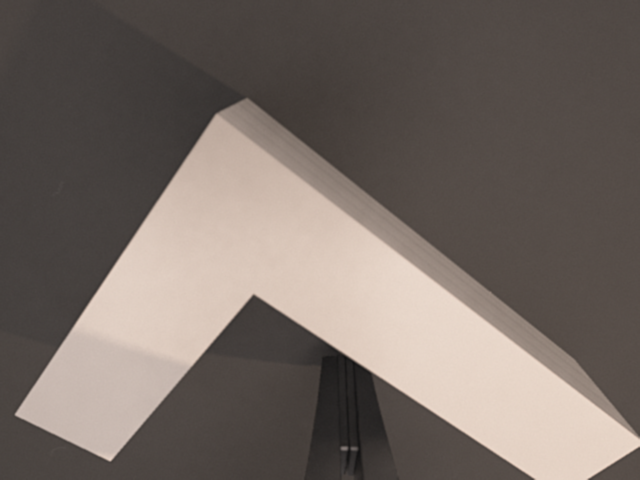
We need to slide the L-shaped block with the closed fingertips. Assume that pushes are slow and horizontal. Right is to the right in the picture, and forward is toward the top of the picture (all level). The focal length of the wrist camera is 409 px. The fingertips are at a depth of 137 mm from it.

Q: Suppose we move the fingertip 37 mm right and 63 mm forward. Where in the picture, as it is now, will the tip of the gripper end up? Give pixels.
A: (484, 186)

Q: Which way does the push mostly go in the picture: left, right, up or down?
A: up

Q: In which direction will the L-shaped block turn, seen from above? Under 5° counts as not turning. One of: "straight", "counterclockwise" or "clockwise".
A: counterclockwise
